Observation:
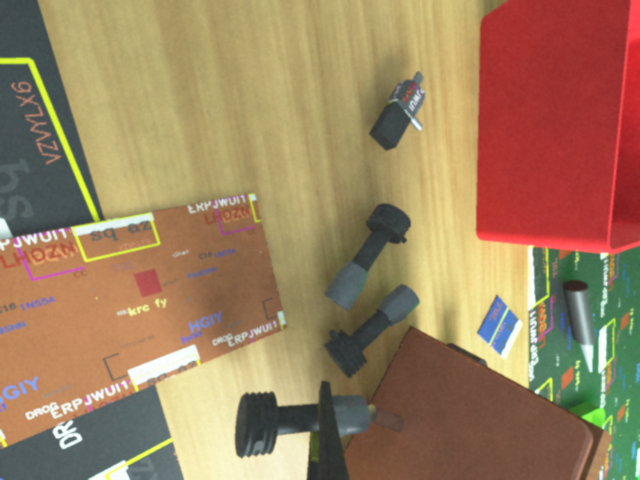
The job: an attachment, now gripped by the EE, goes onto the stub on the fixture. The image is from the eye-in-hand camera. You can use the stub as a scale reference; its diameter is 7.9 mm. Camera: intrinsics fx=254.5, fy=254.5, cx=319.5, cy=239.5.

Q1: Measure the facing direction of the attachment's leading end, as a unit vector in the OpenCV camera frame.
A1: [0.89, 0.20, 0.40]
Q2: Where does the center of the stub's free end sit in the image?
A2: [371, 413]
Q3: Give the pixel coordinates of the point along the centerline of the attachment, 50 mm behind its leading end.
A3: [263, 421]
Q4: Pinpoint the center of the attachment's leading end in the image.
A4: [360, 412]
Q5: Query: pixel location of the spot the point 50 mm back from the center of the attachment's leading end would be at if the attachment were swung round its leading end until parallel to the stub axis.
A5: [281, 382]
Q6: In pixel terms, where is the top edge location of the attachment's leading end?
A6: [360, 394]
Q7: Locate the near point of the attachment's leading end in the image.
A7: [370, 417]
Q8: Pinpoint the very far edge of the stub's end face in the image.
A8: [365, 411]
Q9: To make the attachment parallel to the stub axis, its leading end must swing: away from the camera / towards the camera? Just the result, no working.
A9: Away
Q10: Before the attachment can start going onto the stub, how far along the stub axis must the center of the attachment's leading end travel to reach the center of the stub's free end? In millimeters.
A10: 8.5 mm
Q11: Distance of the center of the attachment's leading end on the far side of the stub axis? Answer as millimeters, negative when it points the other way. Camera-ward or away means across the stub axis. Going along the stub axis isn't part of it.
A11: -0.9
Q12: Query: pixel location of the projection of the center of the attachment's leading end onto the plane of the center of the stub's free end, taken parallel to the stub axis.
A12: [371, 417]
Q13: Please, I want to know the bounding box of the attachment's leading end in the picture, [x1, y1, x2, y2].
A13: [352, 394, 370, 432]
